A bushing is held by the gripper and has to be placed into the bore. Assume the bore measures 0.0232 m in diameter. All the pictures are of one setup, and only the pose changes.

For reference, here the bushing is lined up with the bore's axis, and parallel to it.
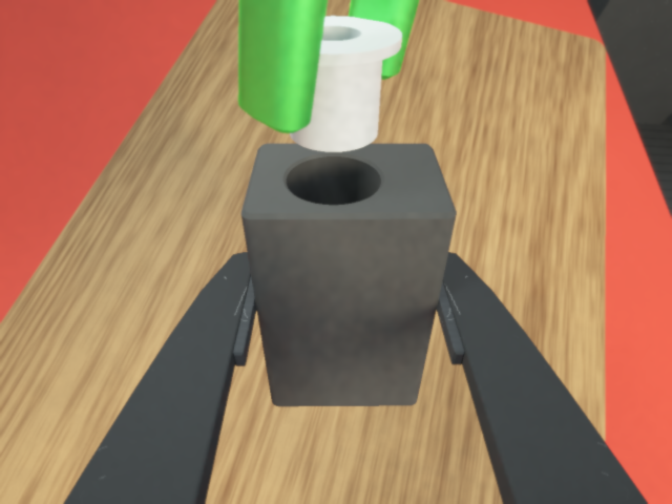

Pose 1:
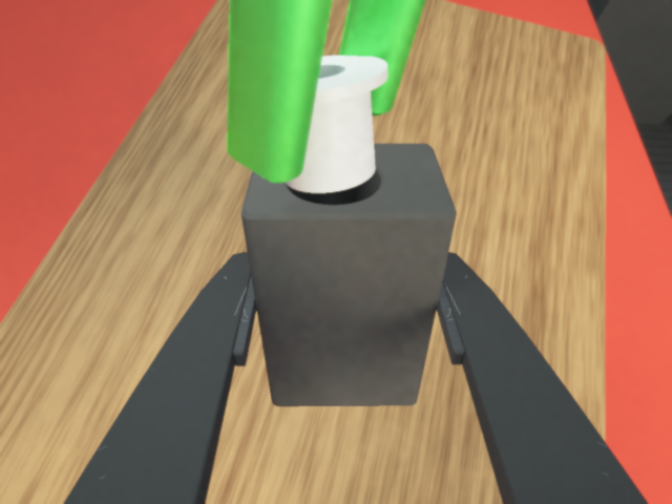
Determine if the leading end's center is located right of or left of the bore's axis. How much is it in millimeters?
left, 1.0 mm
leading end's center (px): (329, 171)
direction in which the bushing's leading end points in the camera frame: [0.11, 0.82, 0.56]
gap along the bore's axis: 7.1 mm

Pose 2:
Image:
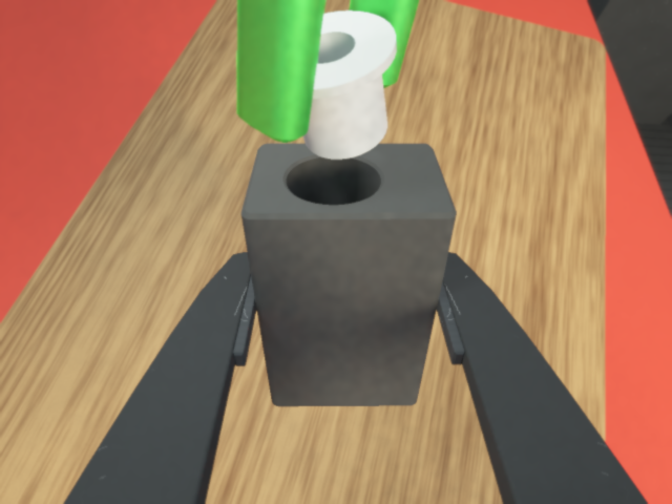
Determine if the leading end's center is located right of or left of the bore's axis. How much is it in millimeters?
right, 2.6 mm
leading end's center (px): (344, 129)
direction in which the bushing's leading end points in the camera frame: [0.18, 0.57, 0.80]
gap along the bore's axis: 10.5 mm

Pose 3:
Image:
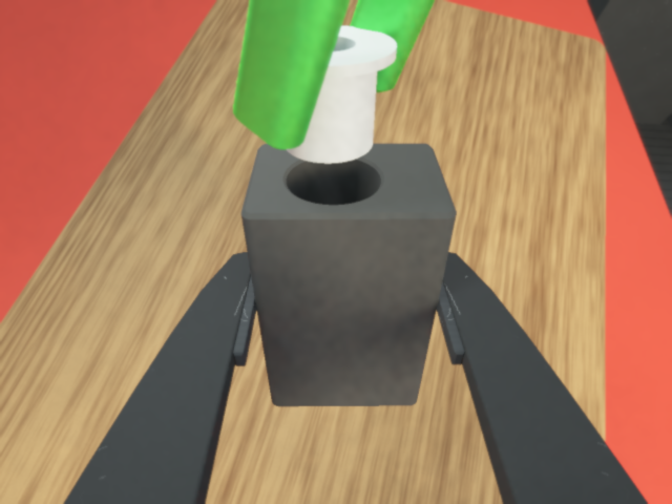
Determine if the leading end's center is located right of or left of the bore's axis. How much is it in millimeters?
left, 1.2 mm
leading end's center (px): (328, 141)
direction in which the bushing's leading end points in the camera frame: [0.00, 0.77, 0.64]
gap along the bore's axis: 10.6 mm

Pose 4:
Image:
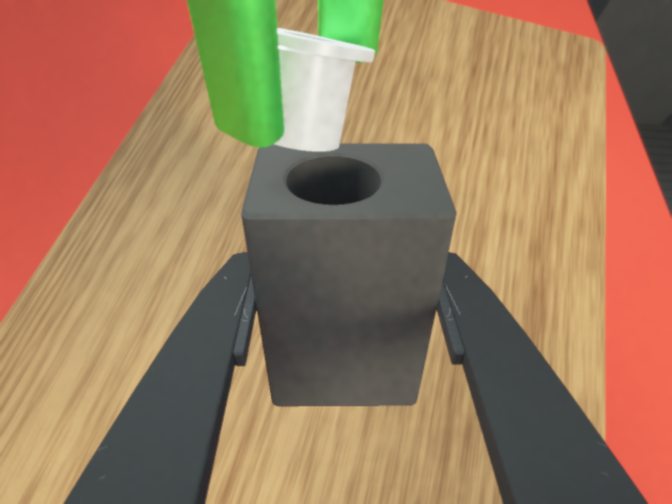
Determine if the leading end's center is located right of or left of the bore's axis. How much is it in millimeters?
left, 8.6 mm
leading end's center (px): (295, 137)
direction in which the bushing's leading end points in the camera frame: [-0.19, 0.88, 0.45]
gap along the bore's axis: 11.3 mm

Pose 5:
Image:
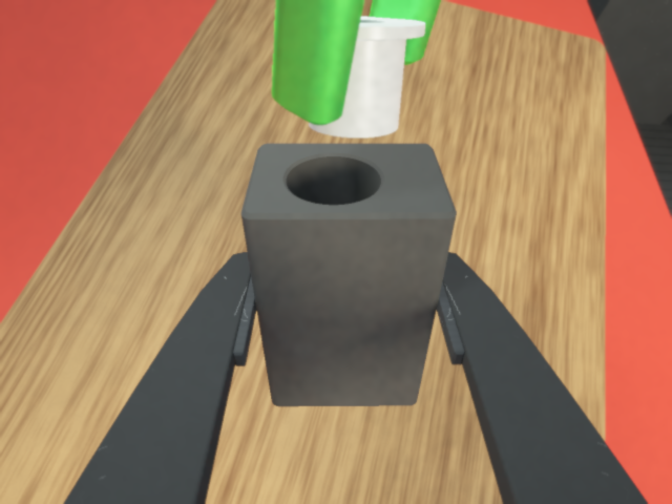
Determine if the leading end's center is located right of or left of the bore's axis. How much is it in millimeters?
right, 4.4 mm
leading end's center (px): (353, 124)
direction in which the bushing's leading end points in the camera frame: [-0.02, 0.86, 0.51]
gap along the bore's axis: 13.6 mm
